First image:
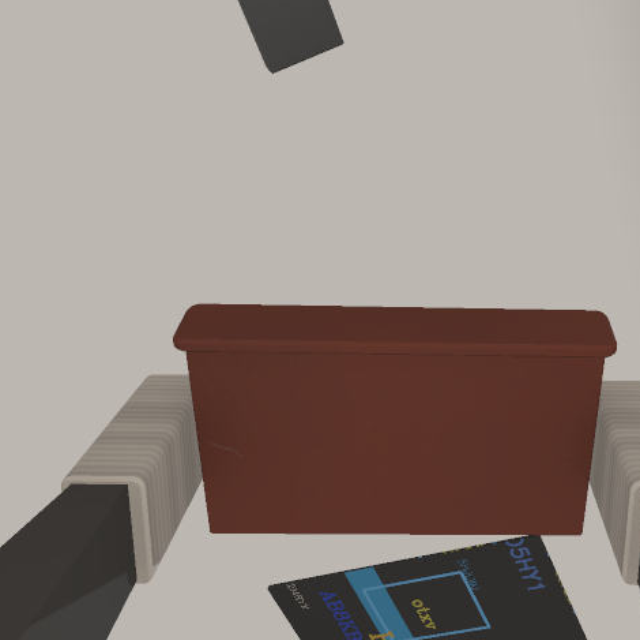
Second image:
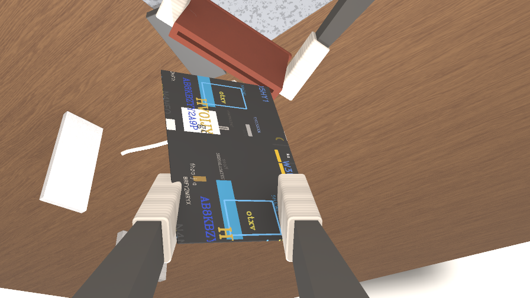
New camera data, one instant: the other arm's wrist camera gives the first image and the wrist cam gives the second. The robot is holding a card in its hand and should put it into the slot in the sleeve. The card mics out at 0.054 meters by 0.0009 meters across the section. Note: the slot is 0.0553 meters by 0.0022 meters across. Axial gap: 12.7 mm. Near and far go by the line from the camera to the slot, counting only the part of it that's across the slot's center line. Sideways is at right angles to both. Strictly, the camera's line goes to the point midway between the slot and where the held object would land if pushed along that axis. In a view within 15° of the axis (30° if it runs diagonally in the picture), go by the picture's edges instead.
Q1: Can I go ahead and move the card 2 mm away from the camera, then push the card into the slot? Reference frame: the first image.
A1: Not yet. That move goes the wrong way. Swing the card's tail end 23° left and 4° away from the camera, pivoting on its tip. Turn it 10° clockwise, as seen from its tail end. Move the card 2 mm toward the camera. Then push it straight in.
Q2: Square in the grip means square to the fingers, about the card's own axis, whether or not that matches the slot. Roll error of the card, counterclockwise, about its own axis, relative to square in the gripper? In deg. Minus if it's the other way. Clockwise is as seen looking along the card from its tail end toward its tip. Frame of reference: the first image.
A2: -20
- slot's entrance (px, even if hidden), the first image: (398, 516)
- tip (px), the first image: (396, 561)
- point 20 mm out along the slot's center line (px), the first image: (398, 601)
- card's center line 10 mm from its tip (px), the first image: (417, 600)
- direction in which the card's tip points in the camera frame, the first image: [-0.36, -0.83, -0.41]
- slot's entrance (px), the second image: (227, 63)
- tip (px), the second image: (218, 79)
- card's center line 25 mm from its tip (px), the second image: (226, 116)
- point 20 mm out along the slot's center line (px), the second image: (217, 84)
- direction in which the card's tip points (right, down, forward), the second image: [-0.22, -0.77, 0.60]
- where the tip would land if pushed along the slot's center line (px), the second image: (223, 66)
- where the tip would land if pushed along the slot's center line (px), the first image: (396, 506)
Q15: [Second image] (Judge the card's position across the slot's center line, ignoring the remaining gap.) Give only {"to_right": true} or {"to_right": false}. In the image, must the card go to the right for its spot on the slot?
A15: {"to_right": true}
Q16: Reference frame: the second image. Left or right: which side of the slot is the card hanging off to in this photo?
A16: left
